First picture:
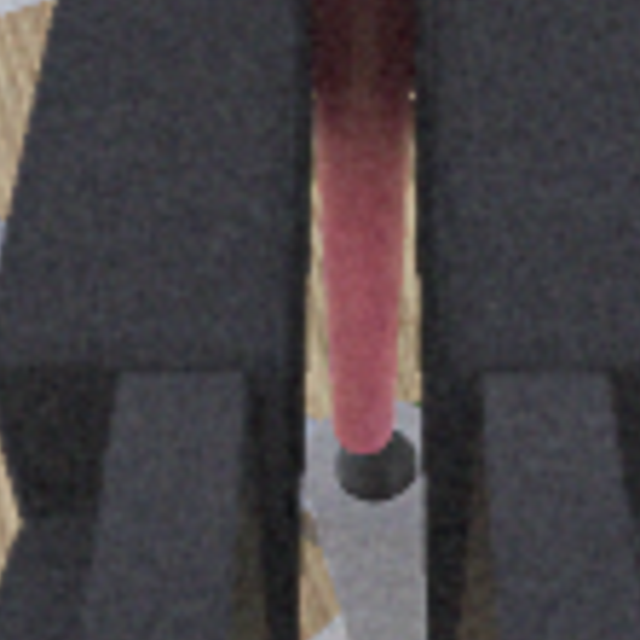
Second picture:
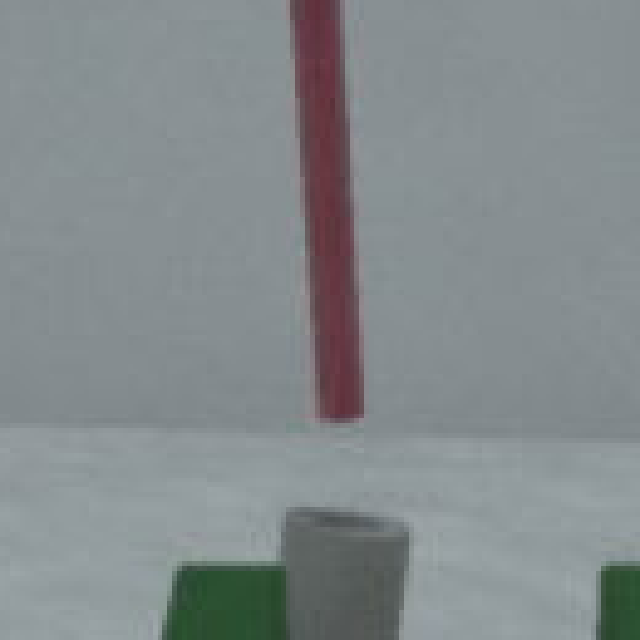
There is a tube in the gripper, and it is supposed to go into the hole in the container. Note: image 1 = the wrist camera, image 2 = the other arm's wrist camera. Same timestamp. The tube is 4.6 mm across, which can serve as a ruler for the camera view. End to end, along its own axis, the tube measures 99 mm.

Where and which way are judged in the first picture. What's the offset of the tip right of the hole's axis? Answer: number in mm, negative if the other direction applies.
-0.4
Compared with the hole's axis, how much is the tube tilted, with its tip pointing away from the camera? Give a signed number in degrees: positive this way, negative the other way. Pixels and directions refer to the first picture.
+14
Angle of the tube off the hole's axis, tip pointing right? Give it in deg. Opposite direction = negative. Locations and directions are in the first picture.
-3
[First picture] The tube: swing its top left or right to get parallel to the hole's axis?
left
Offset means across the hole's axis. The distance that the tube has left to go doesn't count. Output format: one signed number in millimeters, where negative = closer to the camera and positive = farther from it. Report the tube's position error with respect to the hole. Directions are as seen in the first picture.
-1.9
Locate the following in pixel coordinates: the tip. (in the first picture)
(363, 424)
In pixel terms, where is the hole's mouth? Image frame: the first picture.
(376, 464)
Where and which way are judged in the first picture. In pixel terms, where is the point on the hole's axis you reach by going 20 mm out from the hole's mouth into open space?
(349, 332)
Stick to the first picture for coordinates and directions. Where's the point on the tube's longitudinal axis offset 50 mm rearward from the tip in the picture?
(363, 133)
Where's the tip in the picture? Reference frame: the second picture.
(341, 414)
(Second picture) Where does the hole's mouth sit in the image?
(347, 521)
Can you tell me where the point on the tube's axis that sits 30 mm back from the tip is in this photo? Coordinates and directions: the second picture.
(321, 100)
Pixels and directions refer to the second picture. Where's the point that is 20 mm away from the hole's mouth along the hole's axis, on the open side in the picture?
(373, 313)
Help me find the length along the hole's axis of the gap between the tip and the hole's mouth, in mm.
10.2 mm
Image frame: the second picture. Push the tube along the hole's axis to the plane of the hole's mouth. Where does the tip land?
(328, 520)
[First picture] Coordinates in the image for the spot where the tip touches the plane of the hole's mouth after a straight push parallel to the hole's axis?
(376, 486)
